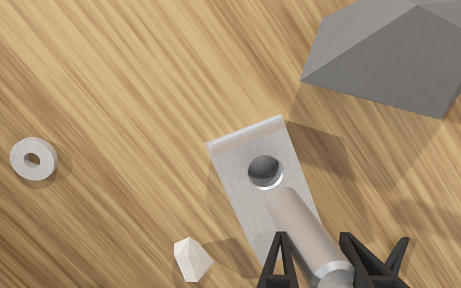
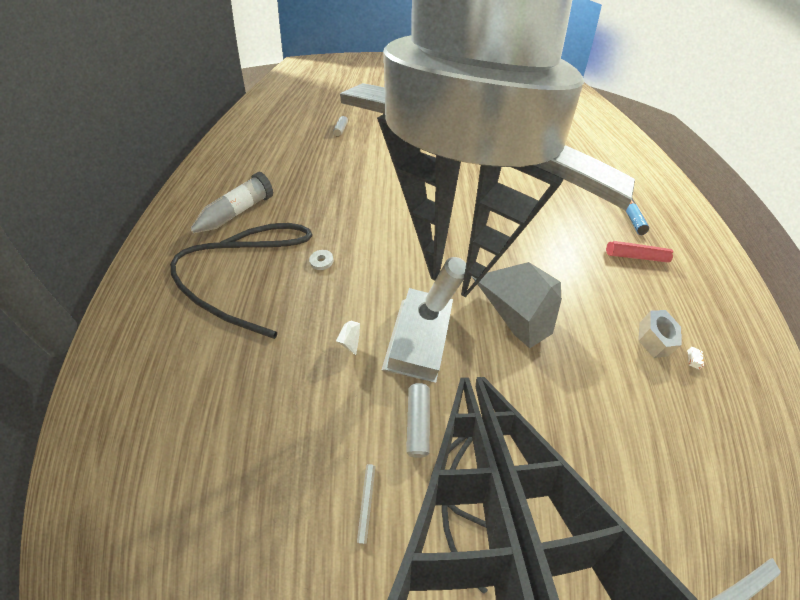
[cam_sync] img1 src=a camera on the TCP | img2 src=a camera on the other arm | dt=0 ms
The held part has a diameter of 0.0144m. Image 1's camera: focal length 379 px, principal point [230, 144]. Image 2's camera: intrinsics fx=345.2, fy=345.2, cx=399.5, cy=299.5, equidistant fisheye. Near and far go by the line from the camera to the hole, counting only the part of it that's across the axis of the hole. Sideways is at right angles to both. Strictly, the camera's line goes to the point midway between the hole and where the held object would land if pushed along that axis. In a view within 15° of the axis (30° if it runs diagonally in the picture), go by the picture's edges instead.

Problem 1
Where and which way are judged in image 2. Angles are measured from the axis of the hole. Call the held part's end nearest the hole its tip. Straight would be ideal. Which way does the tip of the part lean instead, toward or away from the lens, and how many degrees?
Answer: Away from the lens, 8°

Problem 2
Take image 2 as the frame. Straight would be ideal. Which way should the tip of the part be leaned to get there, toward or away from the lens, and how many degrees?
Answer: Toward the lens, 8°

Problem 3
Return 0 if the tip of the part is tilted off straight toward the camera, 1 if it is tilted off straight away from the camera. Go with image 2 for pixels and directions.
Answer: 1

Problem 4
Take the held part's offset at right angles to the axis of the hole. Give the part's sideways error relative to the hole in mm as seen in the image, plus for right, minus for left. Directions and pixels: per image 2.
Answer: +2.2 mm

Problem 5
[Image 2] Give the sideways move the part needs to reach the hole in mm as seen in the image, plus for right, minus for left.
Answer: -2.2 mm

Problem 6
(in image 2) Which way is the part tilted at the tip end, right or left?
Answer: Left

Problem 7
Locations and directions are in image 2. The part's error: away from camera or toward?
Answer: Toward the camera.

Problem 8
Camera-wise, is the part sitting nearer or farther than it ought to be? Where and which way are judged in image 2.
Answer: nearer
